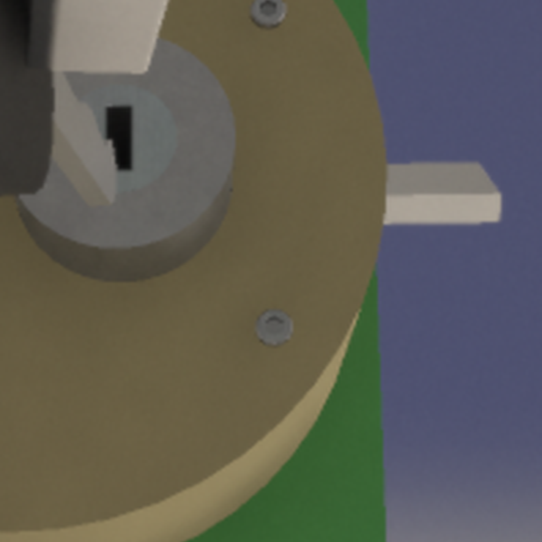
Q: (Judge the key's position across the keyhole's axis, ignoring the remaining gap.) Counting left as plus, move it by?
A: -2.0 mm
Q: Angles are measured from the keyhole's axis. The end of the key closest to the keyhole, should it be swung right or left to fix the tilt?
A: It should be swung left.
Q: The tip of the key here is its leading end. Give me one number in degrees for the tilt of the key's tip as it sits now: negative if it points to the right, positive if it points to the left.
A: -9°
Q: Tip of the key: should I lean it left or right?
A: Left.
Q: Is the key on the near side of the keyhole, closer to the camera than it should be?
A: Yes
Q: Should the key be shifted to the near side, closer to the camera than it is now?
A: No
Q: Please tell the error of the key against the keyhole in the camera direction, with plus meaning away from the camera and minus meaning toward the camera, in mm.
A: -9.0 mm
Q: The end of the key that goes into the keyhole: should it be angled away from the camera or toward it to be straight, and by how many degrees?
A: Toward the camera, 4°
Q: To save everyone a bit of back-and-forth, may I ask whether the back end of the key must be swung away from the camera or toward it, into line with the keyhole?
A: Away
